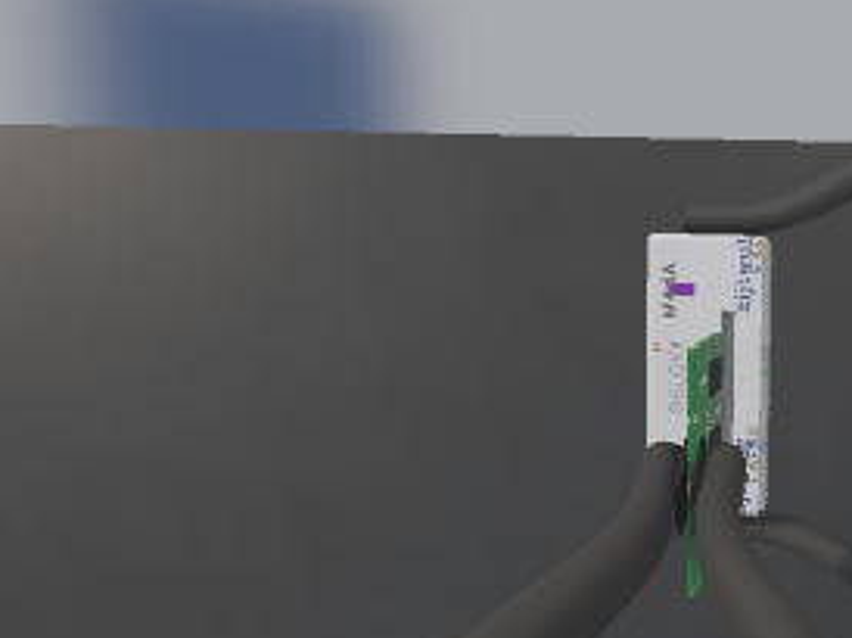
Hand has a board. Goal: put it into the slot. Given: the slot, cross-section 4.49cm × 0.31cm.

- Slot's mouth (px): [727, 402]
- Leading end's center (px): [717, 431]
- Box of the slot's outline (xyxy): [719, 310, 734, 492]
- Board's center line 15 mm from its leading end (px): [709, 444]
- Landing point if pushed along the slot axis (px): [727, 418]
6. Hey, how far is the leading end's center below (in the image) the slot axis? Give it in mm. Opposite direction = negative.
3.8
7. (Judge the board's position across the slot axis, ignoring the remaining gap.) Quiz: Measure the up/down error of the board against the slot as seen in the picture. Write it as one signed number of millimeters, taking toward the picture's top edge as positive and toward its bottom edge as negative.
-3.8 mm
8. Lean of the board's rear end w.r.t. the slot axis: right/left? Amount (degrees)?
Right, 0.1 deg
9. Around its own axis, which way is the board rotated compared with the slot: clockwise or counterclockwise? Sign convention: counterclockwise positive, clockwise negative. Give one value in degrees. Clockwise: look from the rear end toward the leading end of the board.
0.1
